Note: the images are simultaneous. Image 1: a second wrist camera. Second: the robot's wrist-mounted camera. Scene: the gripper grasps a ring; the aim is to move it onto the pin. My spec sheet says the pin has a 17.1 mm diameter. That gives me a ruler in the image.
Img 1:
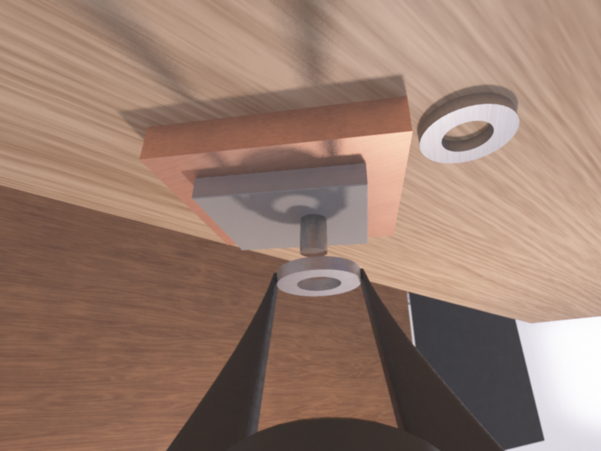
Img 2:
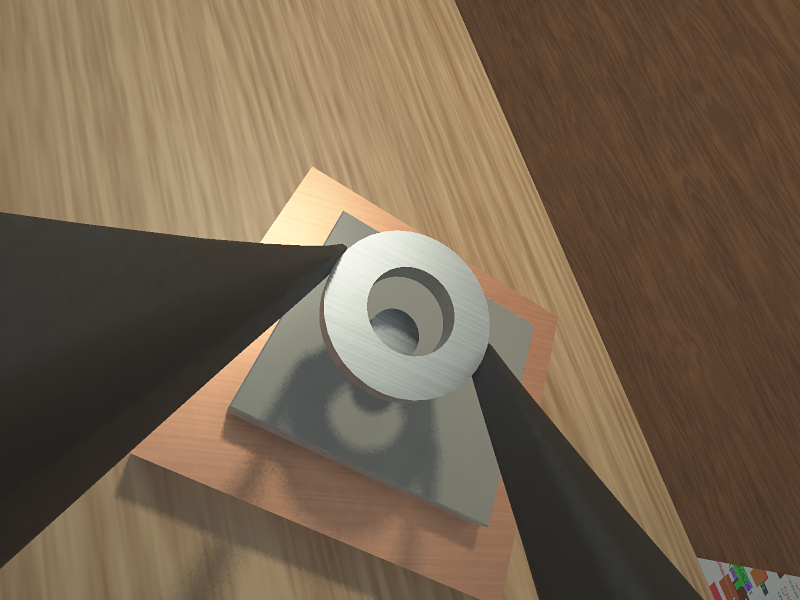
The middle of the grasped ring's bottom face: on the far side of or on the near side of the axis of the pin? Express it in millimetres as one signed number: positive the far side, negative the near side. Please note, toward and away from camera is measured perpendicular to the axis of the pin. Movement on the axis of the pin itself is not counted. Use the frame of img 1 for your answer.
-0.4

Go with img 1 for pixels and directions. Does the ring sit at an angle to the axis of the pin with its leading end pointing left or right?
Left

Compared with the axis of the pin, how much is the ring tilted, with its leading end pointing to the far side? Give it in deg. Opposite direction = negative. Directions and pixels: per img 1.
3

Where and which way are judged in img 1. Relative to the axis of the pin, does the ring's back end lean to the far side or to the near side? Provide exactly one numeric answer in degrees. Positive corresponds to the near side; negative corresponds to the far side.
3

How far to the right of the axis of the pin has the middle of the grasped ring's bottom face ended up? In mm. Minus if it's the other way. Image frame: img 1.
2.8

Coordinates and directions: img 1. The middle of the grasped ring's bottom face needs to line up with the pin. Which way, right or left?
Left
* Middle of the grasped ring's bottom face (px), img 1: (318, 271)
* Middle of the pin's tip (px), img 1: (313, 252)
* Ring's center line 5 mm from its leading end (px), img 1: (318, 279)
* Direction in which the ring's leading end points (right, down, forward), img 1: [-0.03, -0.88, 0.47]
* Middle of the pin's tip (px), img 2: (395, 333)
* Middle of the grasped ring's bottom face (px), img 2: (402, 317)
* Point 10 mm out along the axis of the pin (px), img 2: (408, 324)
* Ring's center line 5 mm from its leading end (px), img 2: (408, 312)
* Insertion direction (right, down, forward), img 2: [-0.39, 0.34, 0.85]
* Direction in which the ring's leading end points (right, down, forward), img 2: [-0.33, 0.32, 0.89]
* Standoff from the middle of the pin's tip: 12.2 mm
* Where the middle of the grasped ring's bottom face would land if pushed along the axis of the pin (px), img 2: (387, 329)
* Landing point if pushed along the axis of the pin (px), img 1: (318, 252)
